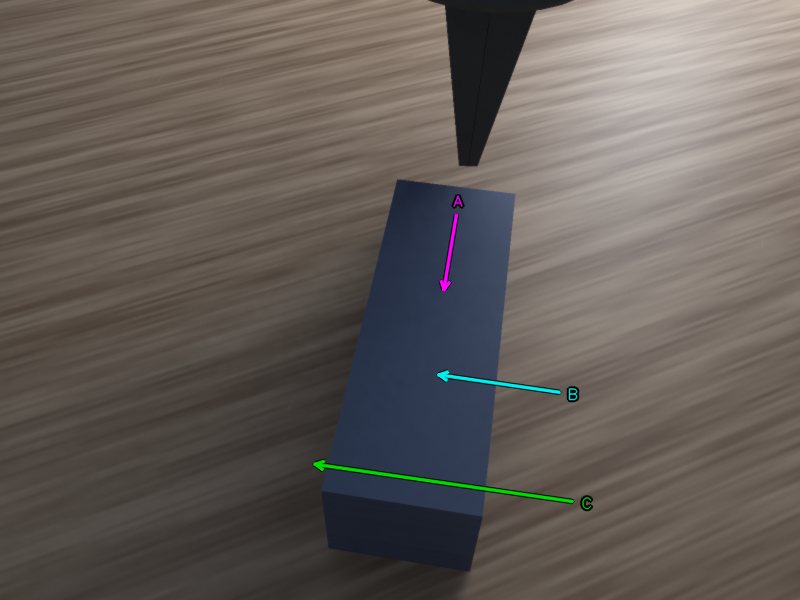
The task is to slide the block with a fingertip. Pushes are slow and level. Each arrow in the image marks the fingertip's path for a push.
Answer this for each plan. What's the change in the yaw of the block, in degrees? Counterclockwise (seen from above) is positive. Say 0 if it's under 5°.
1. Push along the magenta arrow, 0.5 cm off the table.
0
